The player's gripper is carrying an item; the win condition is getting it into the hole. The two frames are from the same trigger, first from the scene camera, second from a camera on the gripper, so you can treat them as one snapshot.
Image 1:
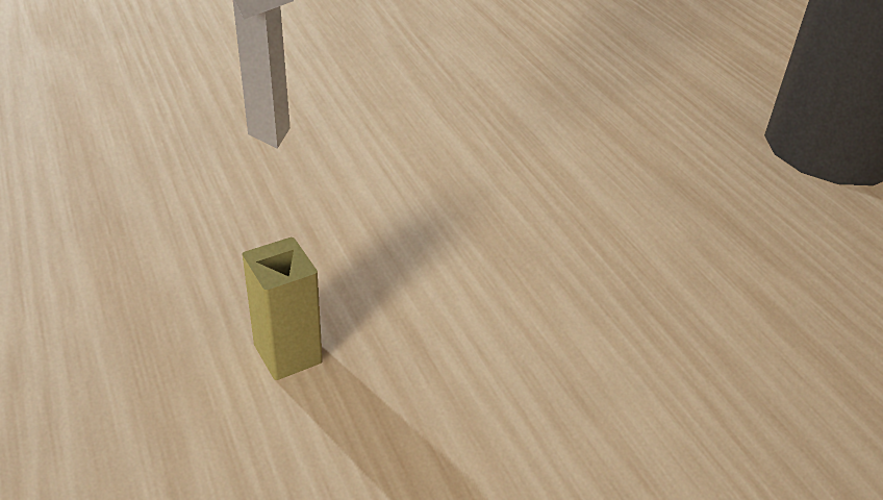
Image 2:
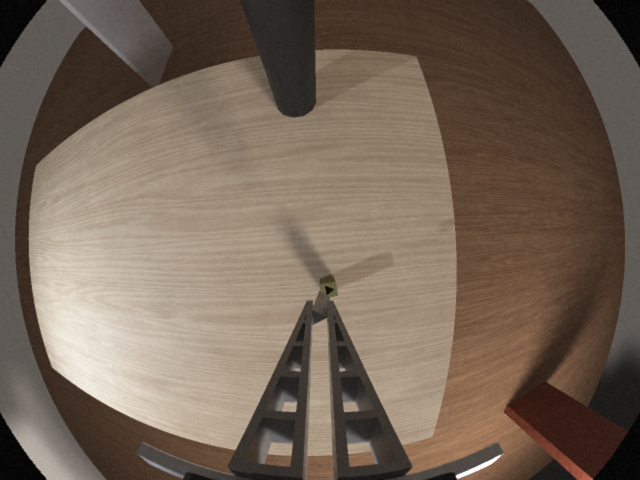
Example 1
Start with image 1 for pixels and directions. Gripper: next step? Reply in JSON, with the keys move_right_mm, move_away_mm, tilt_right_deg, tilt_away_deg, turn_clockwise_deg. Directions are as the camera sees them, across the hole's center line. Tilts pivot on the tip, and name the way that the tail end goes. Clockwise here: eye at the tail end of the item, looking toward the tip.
{"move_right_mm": -1.0, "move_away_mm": -6.6, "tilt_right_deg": 0, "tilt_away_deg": -4, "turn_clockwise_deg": -10}
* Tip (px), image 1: (271, 136)
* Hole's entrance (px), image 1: (279, 262)
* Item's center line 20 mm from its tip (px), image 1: (264, 61)
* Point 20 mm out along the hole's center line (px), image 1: (273, 203)
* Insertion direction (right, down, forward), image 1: [-0.05, 0.76, 0.65]
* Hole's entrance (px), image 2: (328, 290)
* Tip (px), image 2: (323, 296)
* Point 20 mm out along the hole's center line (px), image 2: (329, 294)
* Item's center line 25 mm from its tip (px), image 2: (320, 303)
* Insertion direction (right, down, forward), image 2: [0.00, 0.01, 1.00]
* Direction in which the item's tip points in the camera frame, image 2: [0.08, 0.02, 1.00]
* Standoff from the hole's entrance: 35.7 mm
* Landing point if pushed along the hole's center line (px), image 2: (322, 288)
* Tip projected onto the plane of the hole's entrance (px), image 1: (281, 246)
